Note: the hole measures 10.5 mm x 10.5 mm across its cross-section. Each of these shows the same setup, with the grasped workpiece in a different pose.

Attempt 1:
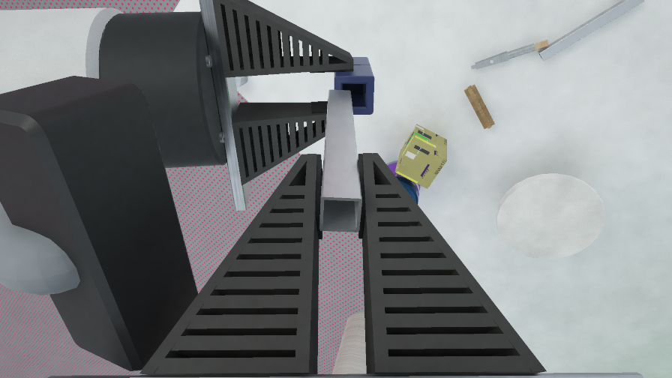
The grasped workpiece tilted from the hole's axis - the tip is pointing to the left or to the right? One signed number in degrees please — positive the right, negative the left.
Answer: 0

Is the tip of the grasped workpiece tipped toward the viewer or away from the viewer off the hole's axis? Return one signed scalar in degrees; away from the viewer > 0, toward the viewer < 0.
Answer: 0

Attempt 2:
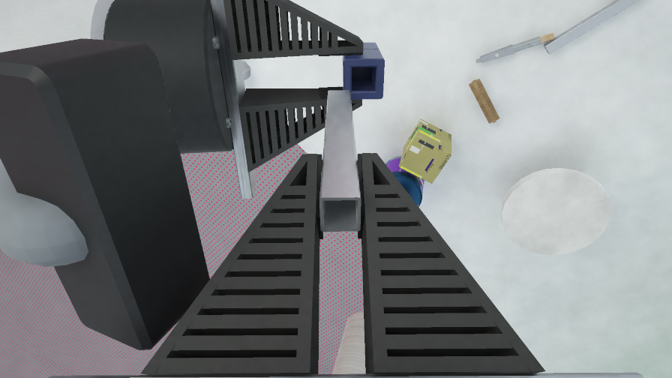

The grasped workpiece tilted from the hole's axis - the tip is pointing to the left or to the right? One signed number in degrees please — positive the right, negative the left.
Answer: 0

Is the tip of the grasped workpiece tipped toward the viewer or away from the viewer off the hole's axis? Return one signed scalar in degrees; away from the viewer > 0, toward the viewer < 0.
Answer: 0

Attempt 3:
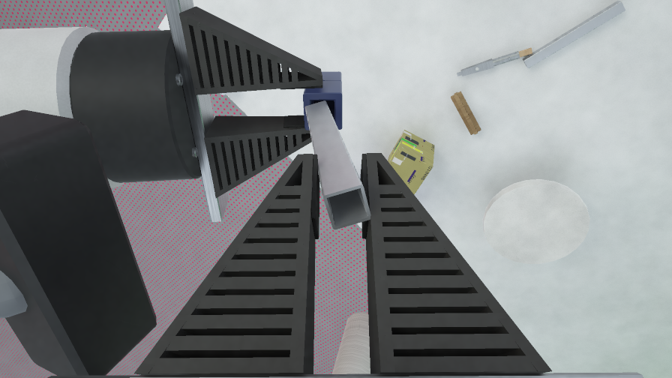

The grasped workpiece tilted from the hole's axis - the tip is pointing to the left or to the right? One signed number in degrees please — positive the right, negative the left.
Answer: -6

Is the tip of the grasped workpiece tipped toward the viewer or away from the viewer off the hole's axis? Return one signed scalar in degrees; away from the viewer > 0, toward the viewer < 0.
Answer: +6

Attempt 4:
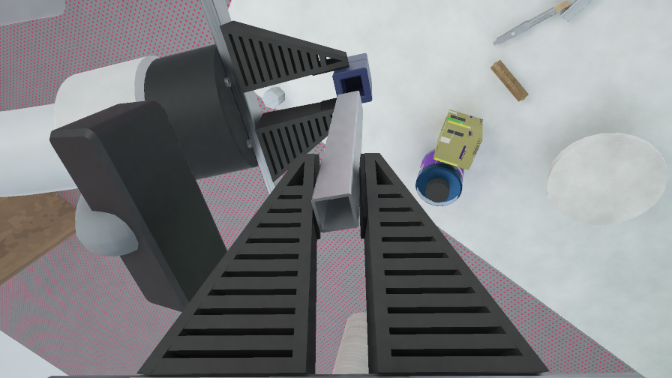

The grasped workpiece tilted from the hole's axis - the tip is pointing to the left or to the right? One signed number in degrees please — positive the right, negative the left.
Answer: 0

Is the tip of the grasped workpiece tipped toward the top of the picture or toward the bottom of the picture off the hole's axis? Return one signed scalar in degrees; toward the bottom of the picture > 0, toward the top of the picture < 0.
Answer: 0

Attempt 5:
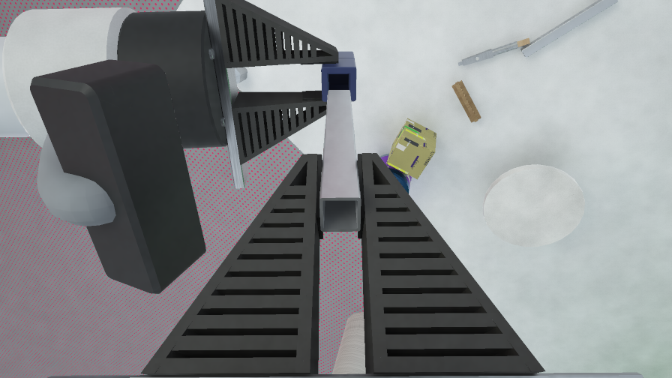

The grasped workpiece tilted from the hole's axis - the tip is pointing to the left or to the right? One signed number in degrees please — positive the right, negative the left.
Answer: 0

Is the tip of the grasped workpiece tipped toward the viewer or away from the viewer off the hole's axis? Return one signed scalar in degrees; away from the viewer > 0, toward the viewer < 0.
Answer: 0
